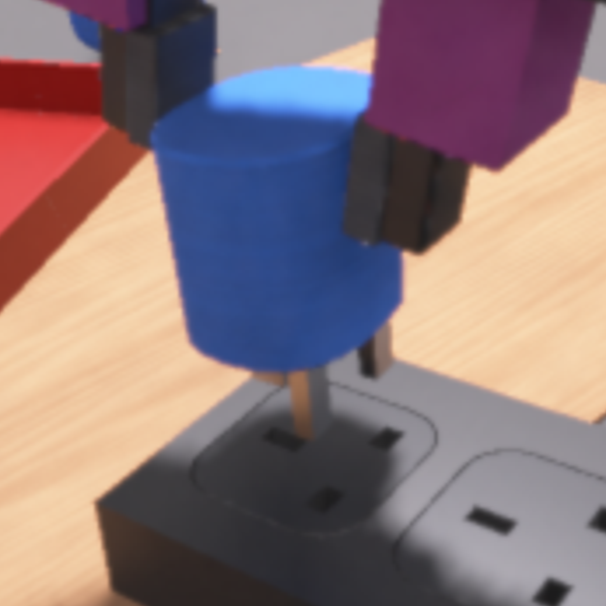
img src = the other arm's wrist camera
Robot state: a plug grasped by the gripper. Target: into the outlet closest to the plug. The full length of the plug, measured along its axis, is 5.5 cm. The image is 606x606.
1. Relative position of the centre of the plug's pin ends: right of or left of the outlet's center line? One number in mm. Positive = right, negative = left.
-1.6
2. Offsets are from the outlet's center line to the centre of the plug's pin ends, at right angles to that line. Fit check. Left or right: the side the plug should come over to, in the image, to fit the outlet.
Right
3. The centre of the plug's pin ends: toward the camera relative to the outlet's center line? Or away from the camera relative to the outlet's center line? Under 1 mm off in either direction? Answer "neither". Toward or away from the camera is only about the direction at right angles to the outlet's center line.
Away
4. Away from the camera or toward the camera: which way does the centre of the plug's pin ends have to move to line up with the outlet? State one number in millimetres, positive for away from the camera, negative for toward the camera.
-6.1
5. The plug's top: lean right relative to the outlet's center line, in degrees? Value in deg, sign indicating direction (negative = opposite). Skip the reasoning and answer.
-4
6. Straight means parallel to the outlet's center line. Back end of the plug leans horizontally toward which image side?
Left
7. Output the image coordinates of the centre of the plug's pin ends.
(305, 388)
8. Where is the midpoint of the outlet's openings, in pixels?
(315, 451)
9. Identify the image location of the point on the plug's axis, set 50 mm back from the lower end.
(276, 139)
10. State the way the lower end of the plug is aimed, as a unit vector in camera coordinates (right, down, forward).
[0.11, 0.79, 0.60]
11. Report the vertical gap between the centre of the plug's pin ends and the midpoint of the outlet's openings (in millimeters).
10.7 mm
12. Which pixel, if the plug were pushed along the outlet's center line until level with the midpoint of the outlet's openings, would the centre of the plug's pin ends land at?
(306, 433)
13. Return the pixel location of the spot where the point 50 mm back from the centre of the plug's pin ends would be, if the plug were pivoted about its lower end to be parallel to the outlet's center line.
(295, 140)
